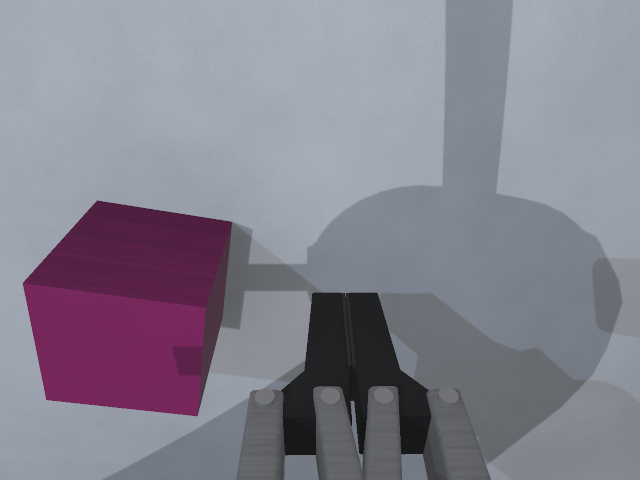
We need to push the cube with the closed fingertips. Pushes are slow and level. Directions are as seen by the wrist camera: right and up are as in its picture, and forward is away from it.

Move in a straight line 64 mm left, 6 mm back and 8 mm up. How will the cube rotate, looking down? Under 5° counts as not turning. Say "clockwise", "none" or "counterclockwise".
counterclockwise

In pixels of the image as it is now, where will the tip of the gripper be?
[136, 288]

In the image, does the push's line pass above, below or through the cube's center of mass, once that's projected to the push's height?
Above it
